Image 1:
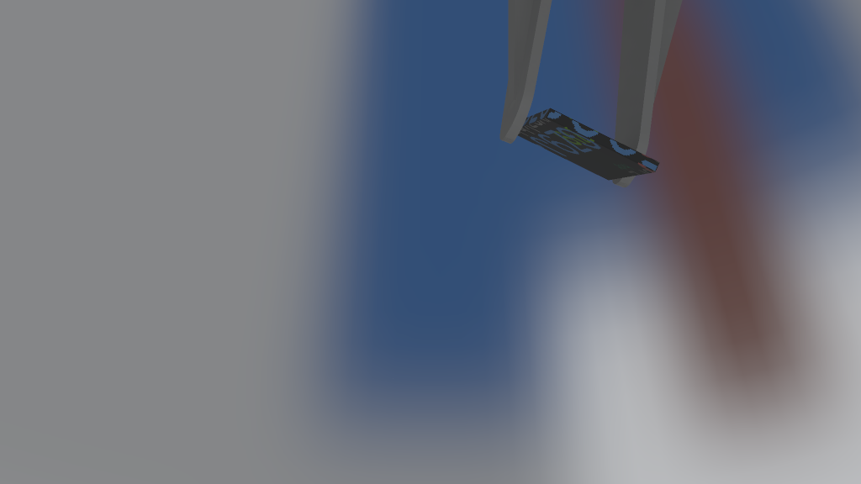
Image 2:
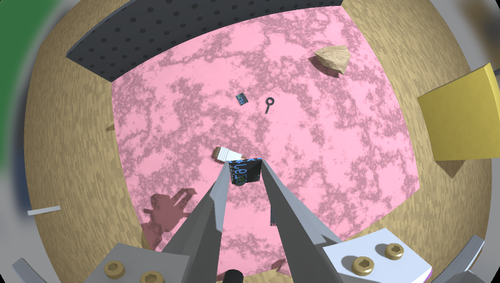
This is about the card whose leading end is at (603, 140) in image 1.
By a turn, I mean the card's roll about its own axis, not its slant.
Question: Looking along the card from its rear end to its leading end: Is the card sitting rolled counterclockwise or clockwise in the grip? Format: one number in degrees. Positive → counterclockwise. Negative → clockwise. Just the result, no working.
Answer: 5
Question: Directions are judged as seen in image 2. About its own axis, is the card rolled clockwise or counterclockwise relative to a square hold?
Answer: Counterclockwise
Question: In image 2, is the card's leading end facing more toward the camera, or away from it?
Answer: Away
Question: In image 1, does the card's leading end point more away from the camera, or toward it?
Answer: Toward
